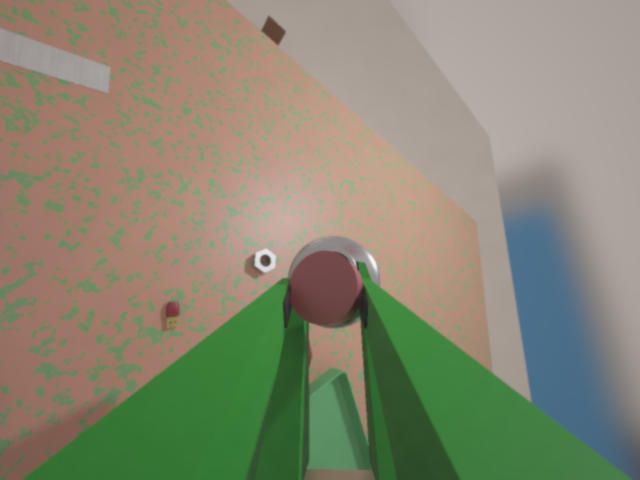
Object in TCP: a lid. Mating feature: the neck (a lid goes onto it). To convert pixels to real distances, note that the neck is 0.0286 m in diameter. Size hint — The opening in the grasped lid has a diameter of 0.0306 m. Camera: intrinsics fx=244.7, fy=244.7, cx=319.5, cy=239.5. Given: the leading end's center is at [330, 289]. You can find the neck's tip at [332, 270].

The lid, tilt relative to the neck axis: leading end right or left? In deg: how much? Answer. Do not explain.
18 degrees right
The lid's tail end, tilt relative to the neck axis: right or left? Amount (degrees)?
18 degrees left
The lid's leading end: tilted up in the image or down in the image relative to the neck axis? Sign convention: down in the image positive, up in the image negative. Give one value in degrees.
1
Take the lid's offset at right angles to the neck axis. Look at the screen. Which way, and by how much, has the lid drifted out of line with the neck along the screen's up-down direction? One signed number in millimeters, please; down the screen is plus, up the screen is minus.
+12.8 mm
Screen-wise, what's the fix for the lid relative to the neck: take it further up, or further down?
Take it further up on the screen.
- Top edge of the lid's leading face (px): [329, 257]
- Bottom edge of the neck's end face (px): [332, 294]
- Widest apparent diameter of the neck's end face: 47 px
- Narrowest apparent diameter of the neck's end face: 46 px
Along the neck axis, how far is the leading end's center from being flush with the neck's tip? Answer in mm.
Can't tell exactly when looking along the axis: roughly 4 to 20 mm. A side view would settle it.
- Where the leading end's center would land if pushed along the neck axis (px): [330, 292]
